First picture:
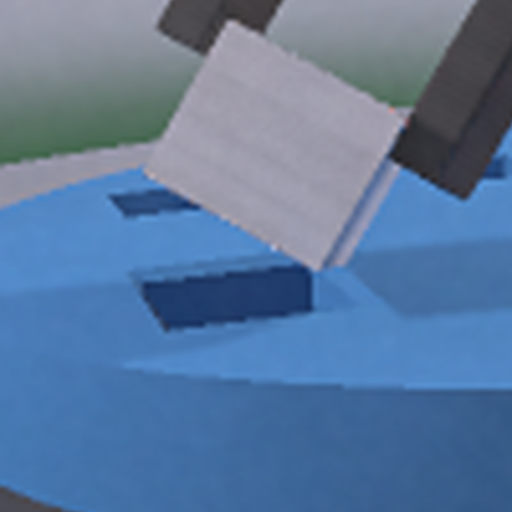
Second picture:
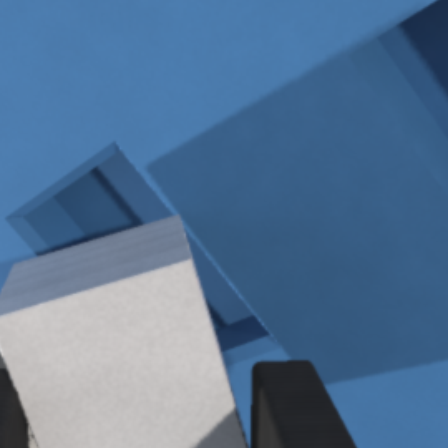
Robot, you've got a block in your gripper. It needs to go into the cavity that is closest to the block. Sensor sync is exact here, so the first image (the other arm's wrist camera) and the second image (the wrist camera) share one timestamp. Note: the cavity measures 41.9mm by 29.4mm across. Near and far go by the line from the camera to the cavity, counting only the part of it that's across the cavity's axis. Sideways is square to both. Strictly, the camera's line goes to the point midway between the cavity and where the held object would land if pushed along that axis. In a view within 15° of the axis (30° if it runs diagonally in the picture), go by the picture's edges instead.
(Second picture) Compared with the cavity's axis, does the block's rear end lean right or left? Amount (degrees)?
right, 12 degrees
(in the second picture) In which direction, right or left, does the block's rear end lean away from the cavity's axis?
right
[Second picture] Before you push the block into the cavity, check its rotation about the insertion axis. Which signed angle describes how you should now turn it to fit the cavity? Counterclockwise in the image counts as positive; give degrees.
+22°
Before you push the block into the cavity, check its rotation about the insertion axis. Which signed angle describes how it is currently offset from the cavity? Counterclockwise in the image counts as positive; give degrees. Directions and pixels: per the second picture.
-22°
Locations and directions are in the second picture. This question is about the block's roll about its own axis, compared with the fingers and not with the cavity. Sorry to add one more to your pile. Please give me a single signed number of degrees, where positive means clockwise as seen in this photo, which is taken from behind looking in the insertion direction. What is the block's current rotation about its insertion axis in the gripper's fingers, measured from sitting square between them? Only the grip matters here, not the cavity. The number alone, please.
-16
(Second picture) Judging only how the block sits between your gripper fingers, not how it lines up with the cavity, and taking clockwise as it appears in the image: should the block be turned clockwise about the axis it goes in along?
Yes
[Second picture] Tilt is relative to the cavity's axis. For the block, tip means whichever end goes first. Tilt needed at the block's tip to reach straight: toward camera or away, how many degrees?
Toward, 32°
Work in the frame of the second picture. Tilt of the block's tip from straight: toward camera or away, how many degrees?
Away, 32°
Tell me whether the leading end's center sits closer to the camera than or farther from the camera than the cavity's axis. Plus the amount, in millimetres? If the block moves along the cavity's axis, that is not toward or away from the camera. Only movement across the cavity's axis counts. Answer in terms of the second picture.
farther, 2.5 mm
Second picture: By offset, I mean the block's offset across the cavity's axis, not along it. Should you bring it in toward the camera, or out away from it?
In toward the camera
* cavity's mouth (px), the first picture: (247, 286)
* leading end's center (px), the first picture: (250, 222)
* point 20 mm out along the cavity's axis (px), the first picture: (237, 161)
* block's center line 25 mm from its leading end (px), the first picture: (331, 80)
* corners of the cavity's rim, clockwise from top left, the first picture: (138, 271), (309, 251), (371, 303), (176, 326)
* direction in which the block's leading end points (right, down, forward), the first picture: [-0.49, 0.83, 0.27]
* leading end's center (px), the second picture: (133, 348)
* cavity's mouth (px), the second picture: (137, 279)
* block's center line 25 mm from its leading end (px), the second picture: (133, 420)
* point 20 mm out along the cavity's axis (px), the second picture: (83, 352)
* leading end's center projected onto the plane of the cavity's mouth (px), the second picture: (160, 307)
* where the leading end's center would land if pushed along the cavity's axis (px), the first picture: (256, 294)
